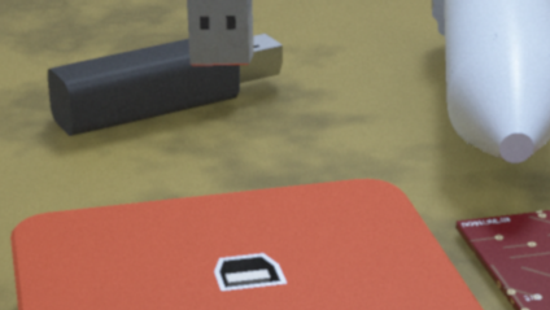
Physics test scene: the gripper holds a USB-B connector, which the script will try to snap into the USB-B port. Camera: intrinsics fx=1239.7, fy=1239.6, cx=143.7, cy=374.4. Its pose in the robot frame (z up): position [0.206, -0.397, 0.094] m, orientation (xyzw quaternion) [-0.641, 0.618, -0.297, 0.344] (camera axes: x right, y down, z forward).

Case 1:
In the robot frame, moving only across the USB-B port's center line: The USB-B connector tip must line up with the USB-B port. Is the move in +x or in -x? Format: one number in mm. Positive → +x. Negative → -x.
0.4

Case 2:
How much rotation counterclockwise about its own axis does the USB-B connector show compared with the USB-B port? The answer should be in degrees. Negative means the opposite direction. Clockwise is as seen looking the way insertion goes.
-20

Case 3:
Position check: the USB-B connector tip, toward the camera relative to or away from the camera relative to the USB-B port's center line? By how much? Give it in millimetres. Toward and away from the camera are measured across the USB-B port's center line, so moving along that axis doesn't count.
Toward, 0.4 mm

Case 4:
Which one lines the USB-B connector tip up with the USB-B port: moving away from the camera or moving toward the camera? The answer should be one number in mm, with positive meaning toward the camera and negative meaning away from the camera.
-0.4

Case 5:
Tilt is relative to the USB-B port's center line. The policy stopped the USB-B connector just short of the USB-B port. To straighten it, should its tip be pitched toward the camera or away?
Its tip should be pitched away from the camera.

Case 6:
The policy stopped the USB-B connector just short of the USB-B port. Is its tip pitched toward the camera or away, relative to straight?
Its tip is pitched toward the camera.

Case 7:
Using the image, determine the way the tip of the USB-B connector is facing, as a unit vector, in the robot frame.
[-0.10, -0.03, -0.99]

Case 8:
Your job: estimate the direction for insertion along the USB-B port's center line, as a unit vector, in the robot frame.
[0.00, 0.00, -1.00]

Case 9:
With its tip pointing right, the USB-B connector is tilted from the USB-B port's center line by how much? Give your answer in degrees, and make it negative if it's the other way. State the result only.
2
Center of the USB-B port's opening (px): x=247, y=271
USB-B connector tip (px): x=223, y=57
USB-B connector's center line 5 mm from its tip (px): x=222, y=20
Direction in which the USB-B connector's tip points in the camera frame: [0.07, 0.86, 0.50]
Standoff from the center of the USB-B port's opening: 34.3 mm
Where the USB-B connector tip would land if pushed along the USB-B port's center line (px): x=225, y=273
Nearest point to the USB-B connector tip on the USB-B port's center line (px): x=248, y=56
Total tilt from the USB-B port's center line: 6 degrees
